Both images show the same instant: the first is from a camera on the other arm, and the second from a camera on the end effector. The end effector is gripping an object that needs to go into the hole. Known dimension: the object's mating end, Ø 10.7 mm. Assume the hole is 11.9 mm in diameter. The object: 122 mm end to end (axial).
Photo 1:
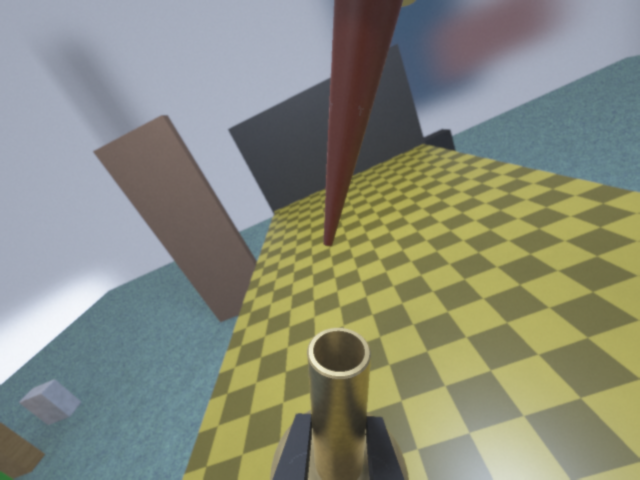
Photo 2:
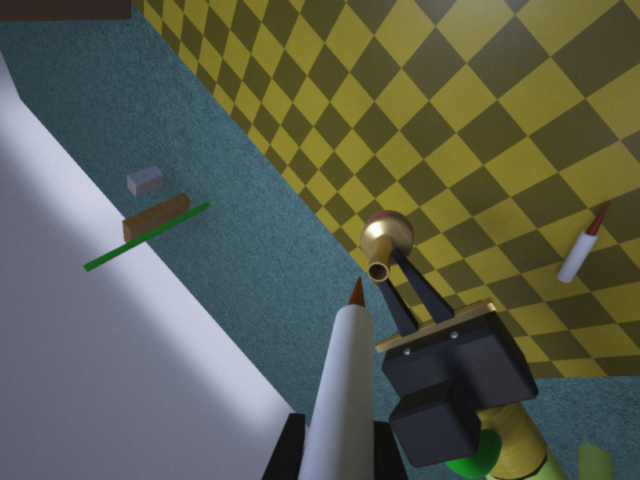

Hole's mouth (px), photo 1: (338,349)
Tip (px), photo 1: (327,244)
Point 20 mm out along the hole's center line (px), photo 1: (338,276)
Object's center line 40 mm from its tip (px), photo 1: (363,26)
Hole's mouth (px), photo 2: (377,272)
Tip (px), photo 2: (359,278)
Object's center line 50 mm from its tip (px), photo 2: (353,328)
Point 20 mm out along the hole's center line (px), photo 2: (373,287)
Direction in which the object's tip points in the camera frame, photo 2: [0.18, -0.29, 0.94]
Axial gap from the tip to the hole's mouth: 22.0 mm
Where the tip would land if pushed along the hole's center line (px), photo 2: (365,262)
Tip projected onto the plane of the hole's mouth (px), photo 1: (329,319)

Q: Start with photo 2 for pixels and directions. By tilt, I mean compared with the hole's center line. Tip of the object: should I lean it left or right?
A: Right.

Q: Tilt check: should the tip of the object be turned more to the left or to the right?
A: right

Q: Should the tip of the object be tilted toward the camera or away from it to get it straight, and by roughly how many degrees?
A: Toward the camera, 6.9°

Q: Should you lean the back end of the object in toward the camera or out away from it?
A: away

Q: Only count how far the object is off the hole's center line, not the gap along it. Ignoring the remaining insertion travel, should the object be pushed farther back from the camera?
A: Yes.

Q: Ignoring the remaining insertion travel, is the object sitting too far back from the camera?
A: No.

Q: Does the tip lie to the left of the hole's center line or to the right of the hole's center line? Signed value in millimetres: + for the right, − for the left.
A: -9.1
